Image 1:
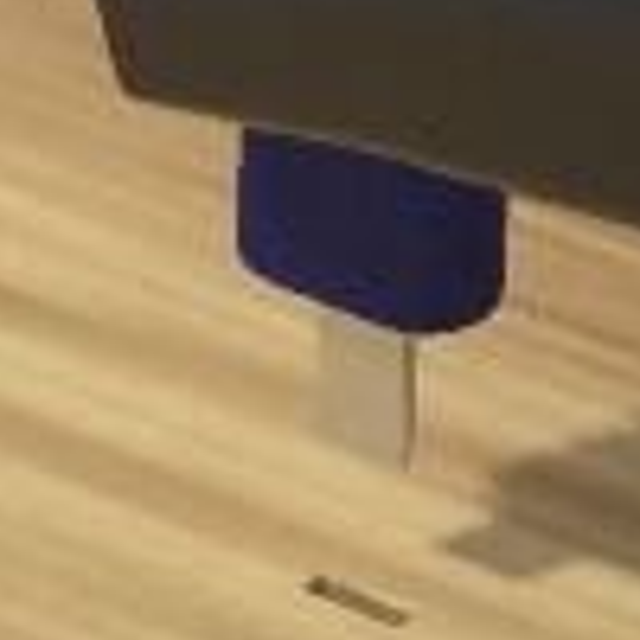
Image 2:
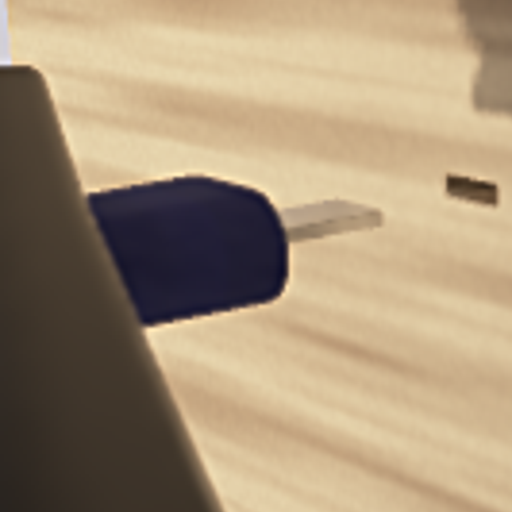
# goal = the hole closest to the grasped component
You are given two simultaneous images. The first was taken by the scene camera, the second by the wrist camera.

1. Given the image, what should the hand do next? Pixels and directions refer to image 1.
It's lined up and straight, so push it straight in.
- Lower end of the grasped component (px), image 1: (363, 446)
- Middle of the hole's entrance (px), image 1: (358, 598)
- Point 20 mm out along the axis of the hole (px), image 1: (371, 206)
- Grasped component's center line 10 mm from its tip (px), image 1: (370, 249)
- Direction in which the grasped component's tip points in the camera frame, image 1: [-0.01, 0.84, 0.55]
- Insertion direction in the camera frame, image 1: [-0.01, 0.84, 0.55]
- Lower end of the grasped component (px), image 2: (360, 212)
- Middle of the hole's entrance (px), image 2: (469, 190)
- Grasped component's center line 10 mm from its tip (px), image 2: (215, 240)
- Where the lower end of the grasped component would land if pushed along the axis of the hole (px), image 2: (470, 191)
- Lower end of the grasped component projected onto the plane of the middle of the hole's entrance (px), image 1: (358, 599)
